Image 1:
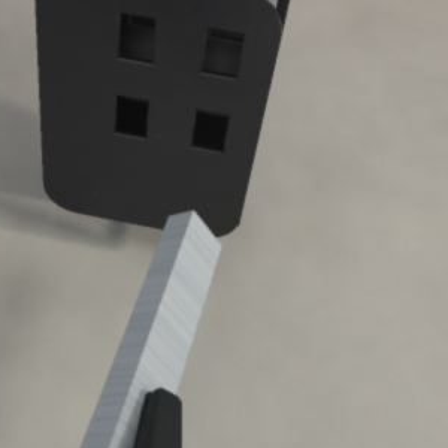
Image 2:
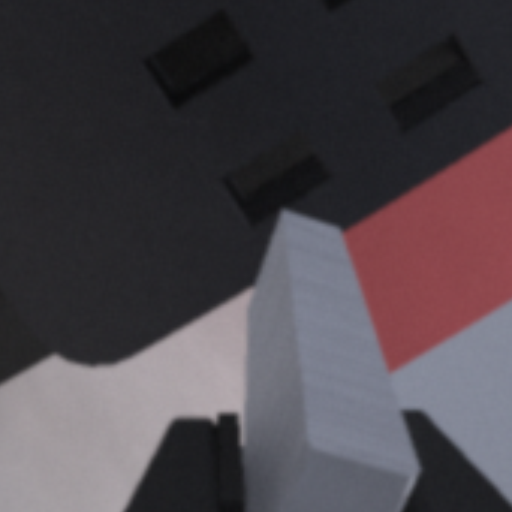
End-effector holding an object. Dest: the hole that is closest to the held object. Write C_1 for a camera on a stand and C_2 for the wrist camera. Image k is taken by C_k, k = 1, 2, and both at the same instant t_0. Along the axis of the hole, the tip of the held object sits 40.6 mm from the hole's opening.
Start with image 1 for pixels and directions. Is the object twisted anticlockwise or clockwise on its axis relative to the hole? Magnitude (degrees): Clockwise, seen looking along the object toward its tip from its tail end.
anticlockwise, 39 degrees
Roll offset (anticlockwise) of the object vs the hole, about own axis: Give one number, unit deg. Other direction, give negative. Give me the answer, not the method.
39
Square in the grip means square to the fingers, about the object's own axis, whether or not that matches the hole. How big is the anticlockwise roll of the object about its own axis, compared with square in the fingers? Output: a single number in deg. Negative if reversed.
-19
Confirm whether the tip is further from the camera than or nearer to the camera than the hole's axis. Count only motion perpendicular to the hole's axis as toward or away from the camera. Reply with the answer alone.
further
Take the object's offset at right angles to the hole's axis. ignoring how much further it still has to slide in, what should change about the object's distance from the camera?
make it closer
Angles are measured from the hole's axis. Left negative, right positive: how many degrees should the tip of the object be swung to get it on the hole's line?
-6°
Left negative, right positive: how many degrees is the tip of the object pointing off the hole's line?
6°
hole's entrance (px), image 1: [209, 132]
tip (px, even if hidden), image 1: [196, 229]
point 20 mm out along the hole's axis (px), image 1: [200, 175]
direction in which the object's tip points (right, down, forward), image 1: [0.30, -0.65, 0.70]
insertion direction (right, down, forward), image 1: [0.19, -0.68, 0.71]
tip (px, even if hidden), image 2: [293, 267]
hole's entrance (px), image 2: [275, 179]
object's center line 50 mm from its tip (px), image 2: [308, 389]
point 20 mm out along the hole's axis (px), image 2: [284, 212]
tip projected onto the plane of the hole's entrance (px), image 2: [274, 190]
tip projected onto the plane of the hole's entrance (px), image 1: [214, 135]
